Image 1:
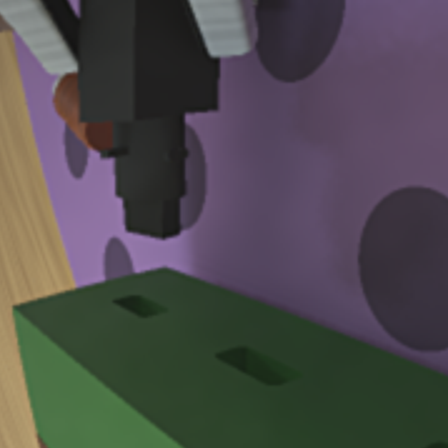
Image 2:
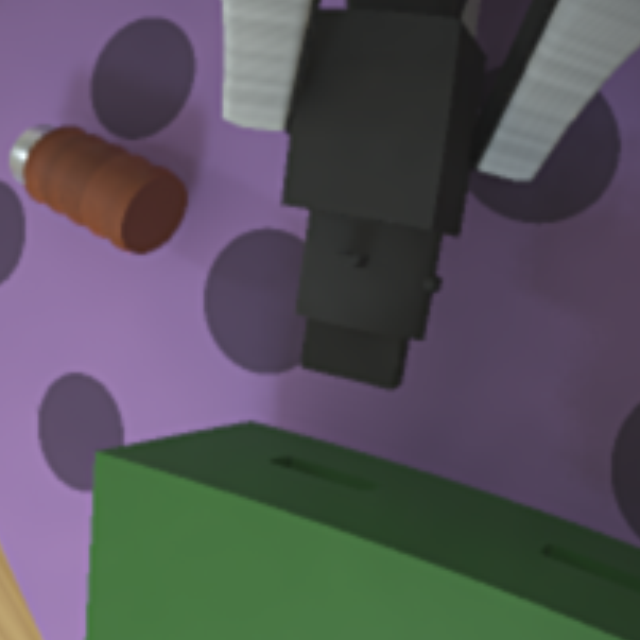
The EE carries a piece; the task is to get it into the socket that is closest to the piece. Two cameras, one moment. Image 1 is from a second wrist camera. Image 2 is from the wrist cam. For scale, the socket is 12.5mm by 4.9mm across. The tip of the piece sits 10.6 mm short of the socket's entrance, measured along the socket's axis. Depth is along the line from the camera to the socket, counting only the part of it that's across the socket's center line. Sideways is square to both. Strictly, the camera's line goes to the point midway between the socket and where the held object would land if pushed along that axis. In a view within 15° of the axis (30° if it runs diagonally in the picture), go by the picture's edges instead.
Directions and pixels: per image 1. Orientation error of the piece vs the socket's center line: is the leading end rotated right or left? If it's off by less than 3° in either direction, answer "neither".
neither

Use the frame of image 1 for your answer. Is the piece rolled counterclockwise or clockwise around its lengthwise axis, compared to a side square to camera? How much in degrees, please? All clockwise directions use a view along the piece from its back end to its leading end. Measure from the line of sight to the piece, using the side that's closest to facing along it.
Counterclockwise, 33.2°

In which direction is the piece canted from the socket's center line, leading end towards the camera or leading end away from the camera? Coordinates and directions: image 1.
Away

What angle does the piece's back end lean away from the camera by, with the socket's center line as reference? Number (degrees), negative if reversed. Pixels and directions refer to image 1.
-2.5

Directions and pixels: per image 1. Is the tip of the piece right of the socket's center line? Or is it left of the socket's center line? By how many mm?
Right, 2.6 mm

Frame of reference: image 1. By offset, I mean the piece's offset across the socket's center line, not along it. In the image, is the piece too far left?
No

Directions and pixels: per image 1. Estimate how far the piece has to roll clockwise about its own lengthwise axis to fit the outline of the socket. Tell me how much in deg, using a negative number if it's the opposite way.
8.2

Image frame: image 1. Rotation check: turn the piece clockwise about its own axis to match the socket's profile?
Yes

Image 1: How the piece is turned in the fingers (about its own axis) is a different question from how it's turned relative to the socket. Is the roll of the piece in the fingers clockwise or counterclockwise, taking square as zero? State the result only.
Clockwise
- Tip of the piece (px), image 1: (152, 233)
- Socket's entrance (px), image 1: (140, 305)
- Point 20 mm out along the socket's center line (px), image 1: (132, 173)
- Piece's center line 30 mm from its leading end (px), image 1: (147, 32)
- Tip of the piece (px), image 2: (350, 377)
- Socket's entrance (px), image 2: (324, 472)
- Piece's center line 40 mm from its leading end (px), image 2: (401, 24)
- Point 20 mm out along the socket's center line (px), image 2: (352, 293)
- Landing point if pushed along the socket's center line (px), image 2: (335, 468)
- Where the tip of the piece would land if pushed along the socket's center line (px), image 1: (156, 300)

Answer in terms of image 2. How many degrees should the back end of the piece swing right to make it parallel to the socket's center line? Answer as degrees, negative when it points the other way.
-0.5
